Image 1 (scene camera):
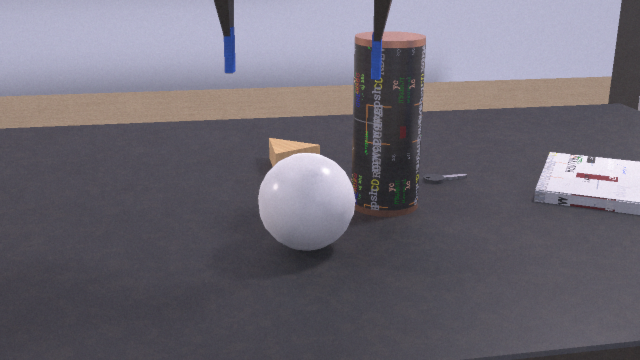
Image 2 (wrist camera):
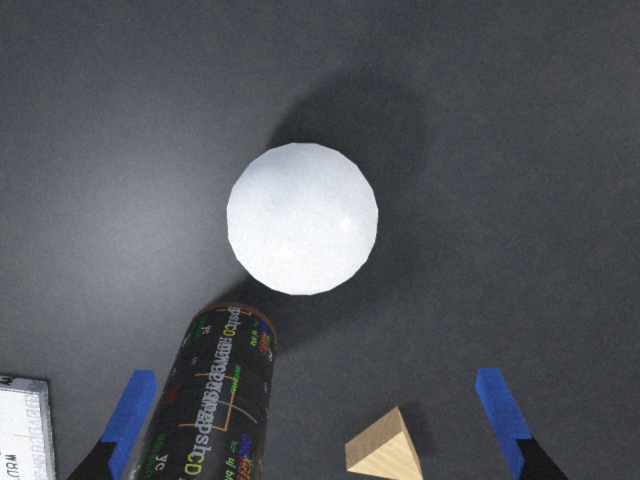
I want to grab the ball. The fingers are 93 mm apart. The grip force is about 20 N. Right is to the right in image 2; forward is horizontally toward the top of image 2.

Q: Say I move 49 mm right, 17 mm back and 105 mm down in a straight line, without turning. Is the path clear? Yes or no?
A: No
